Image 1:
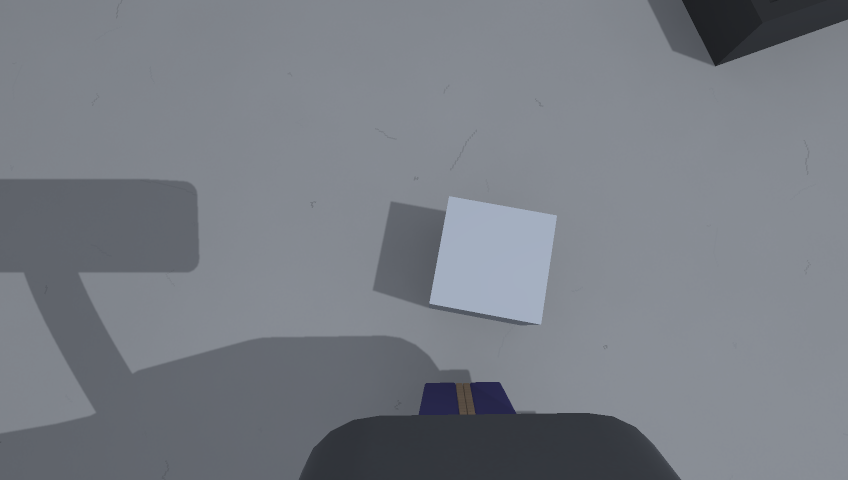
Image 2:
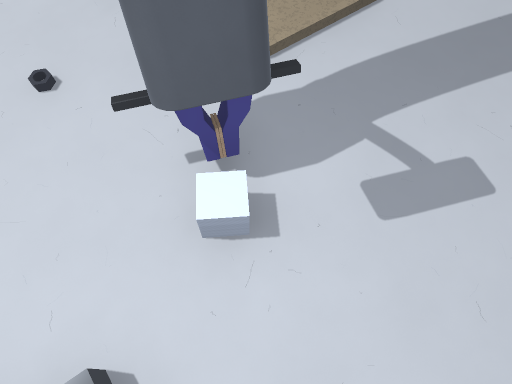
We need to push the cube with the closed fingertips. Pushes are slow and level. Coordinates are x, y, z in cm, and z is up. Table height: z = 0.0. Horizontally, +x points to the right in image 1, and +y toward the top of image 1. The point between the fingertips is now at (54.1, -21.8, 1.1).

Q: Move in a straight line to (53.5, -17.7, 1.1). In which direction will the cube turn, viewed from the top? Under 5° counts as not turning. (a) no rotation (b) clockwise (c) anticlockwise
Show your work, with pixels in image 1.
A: The push goes from (462, 412) to (444, 280).
In image 1, it goes mostly up.
The center of mass is at (487, 265).
The push's line passes left of the center of mass.
Pushing up, left of the center of mass, turns it clockwise.
Answer: b

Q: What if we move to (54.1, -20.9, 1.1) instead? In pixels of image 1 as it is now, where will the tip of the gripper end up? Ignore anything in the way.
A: (462, 382)

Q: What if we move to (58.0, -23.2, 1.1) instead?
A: (592, 459)

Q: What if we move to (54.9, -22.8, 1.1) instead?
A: (492, 448)

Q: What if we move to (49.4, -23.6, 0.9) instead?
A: (312, 472)
